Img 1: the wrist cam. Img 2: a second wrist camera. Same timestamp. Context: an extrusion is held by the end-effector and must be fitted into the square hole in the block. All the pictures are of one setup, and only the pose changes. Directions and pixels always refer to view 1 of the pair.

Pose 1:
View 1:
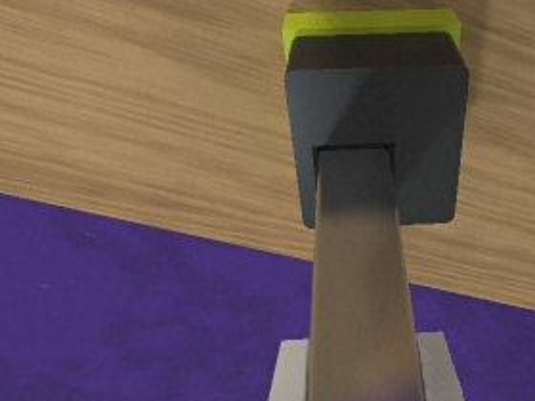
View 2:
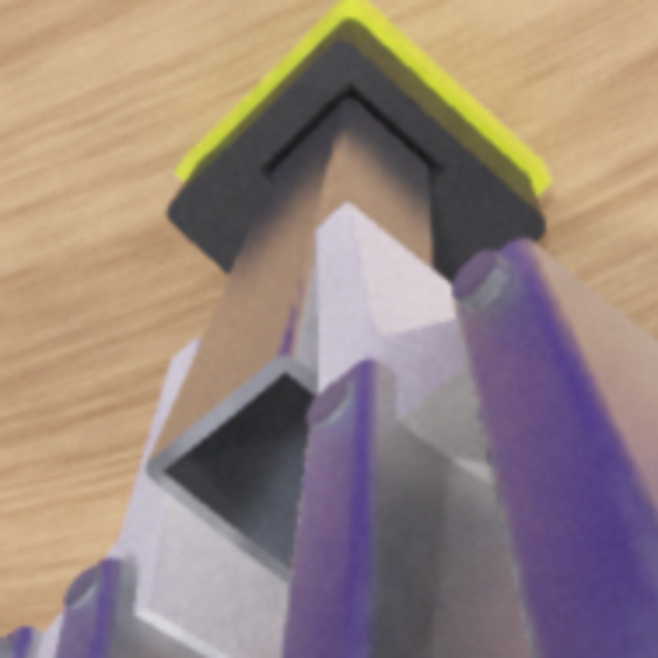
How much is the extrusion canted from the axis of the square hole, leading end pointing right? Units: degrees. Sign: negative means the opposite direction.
0.0
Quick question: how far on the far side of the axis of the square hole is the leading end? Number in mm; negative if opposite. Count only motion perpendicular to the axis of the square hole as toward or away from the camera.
0.0
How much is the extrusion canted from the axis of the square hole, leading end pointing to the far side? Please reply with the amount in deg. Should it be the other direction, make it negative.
0.0

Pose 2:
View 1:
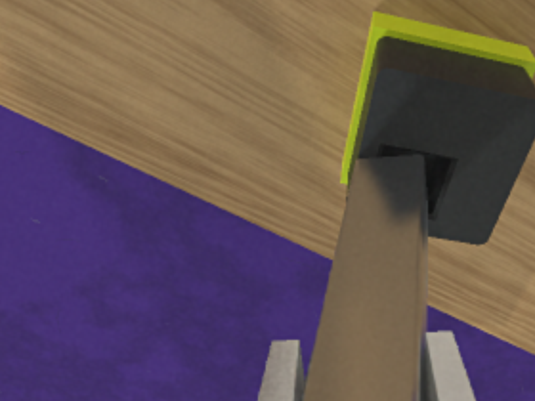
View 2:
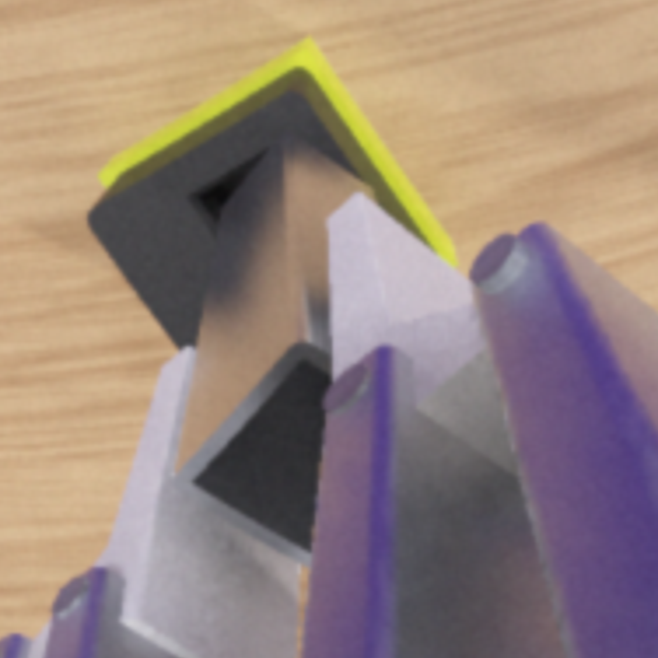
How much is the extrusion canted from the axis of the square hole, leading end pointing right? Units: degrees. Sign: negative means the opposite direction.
4.7
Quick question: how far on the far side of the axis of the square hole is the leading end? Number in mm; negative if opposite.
-1.0
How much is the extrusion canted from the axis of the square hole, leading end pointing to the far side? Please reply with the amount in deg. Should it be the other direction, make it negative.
1.7

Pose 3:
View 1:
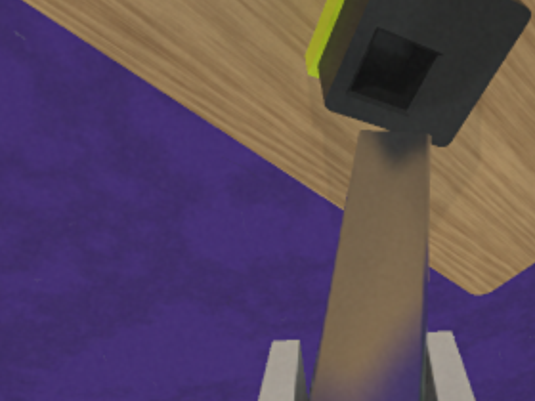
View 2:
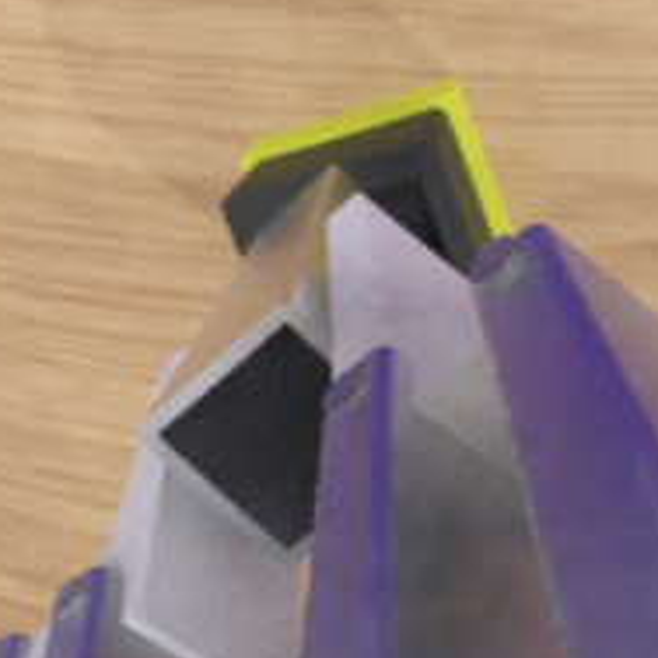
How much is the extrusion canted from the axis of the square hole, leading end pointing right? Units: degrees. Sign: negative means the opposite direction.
14.2
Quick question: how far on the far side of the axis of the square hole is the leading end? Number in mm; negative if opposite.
9.4

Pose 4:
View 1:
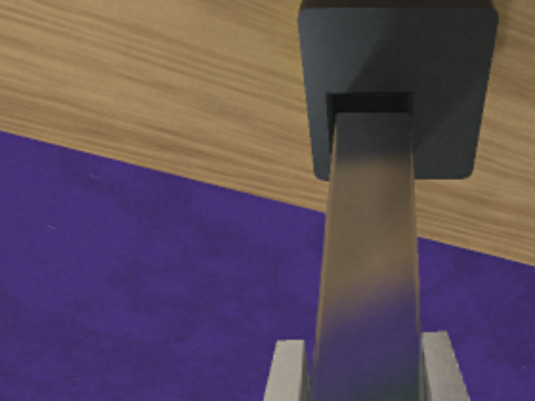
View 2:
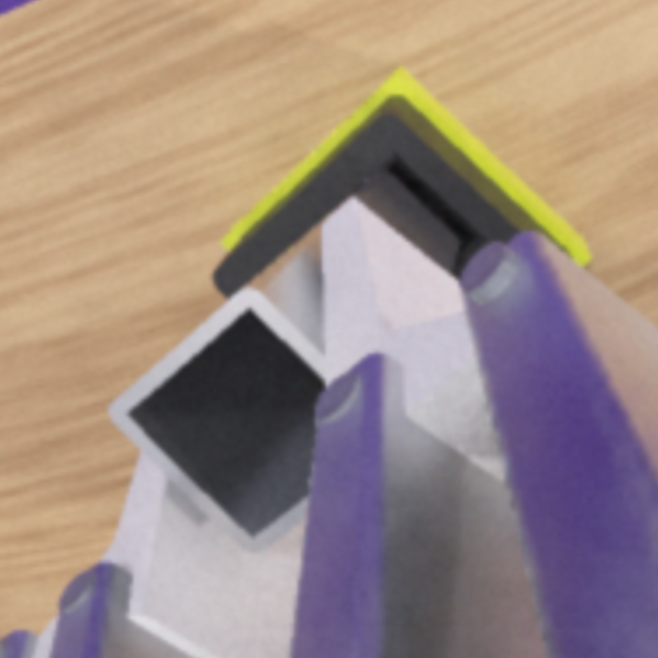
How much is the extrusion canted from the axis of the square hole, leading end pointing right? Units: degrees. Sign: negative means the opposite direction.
2.2
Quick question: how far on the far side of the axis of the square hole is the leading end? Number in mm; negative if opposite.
1.6
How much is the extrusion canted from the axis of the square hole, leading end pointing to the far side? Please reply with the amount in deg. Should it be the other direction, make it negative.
-5.8

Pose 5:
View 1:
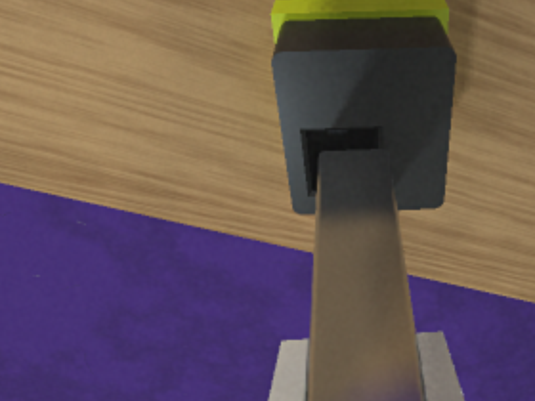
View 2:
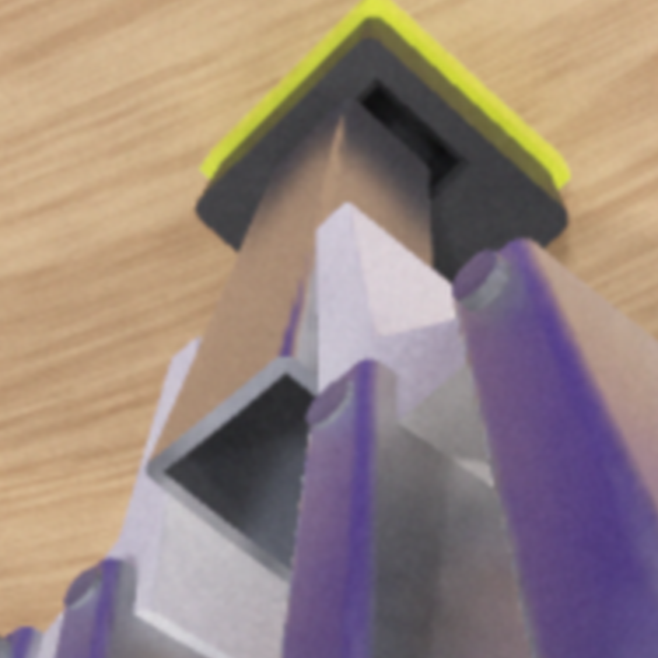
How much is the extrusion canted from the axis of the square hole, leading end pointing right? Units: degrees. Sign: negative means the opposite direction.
0.0
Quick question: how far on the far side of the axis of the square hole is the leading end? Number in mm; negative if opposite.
3.5
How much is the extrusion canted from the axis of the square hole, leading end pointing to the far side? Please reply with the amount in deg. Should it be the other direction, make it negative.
0.0

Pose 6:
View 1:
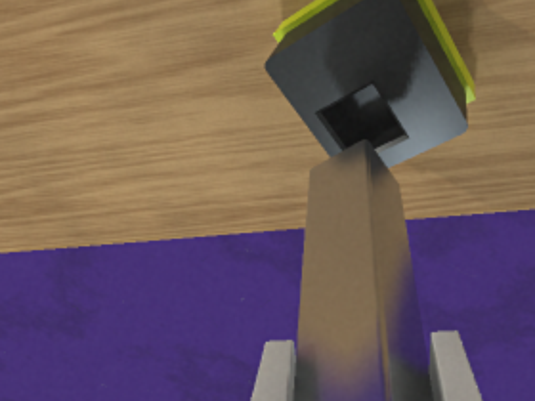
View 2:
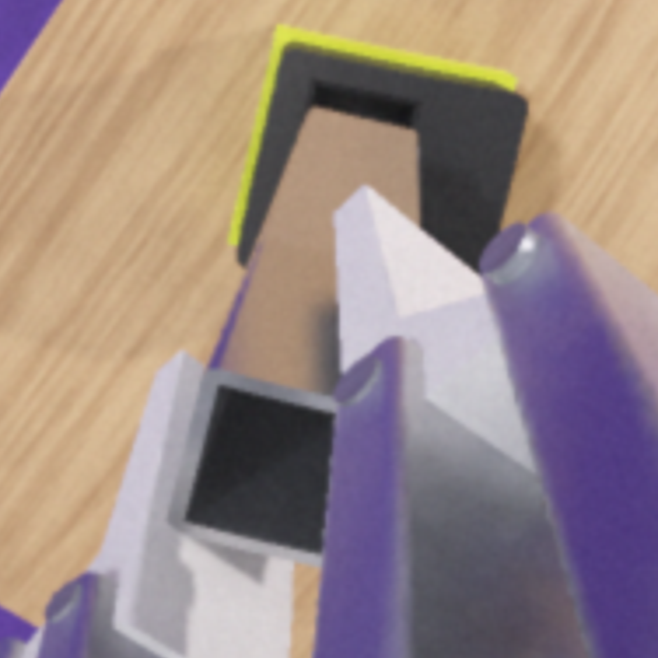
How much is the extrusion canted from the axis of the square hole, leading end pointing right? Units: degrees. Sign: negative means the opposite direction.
-9.3
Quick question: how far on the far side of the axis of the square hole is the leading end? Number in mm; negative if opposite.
1.6
